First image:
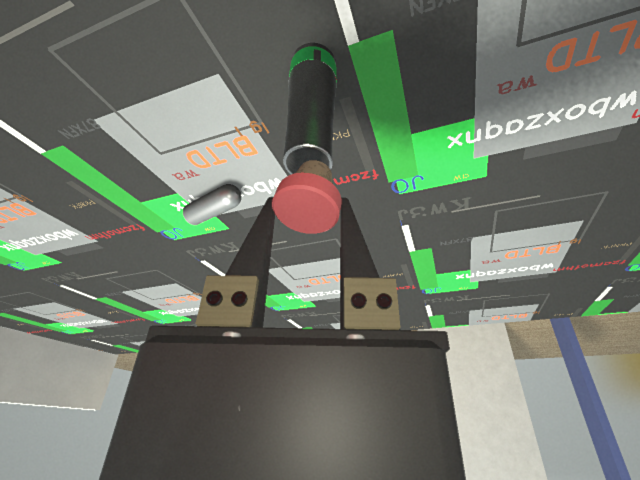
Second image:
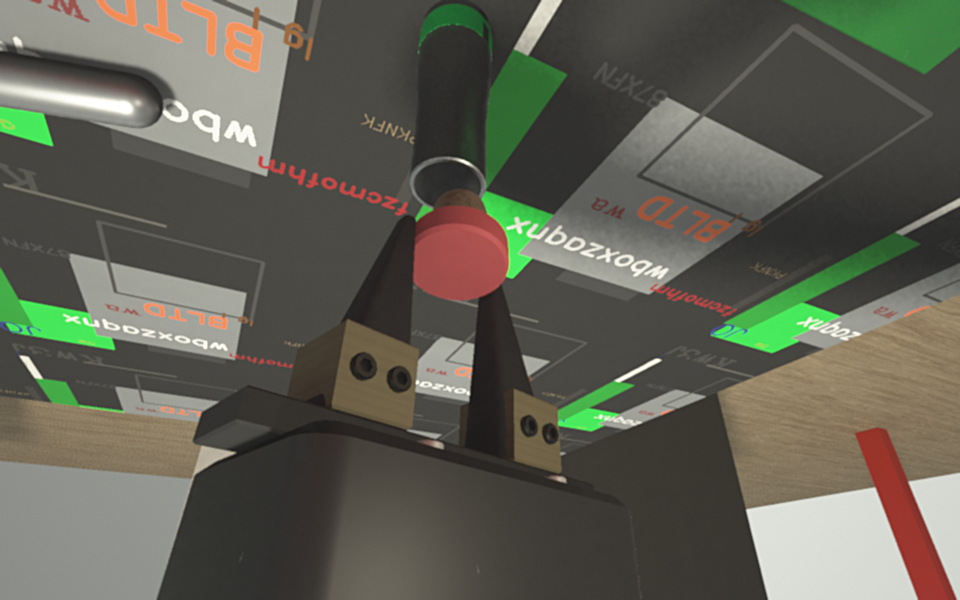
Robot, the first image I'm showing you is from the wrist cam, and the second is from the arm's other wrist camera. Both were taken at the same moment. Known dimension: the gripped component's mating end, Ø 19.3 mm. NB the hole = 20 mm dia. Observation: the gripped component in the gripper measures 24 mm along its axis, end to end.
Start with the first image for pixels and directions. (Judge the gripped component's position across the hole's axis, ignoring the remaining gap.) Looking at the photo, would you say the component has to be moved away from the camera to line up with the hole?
Yes

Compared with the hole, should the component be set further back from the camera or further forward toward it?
Further back

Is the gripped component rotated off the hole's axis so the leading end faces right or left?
Right

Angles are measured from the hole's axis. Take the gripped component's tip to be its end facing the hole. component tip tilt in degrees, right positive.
9

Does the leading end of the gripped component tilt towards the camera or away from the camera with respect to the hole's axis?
Away

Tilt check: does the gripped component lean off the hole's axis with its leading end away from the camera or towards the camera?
Away
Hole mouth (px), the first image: [307, 164]
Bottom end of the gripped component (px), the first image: [315, 174]
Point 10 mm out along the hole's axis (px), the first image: [306, 180]
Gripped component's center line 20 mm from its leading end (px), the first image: [306, 205]
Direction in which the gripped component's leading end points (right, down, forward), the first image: [0.15, -0.76, 0.63]
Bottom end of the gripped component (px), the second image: [460, 210]
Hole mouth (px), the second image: [447, 187]
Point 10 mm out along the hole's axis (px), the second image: [445, 213]
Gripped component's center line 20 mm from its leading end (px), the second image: [457, 257]
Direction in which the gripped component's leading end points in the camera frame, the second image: [0.01, -0.73, 0.68]
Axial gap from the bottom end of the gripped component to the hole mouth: 8 mm
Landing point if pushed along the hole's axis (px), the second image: [460, 190]
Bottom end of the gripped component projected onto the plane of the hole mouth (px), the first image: [316, 161]

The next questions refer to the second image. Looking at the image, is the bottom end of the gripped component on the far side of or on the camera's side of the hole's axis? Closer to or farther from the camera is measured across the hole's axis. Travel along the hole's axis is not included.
Far side
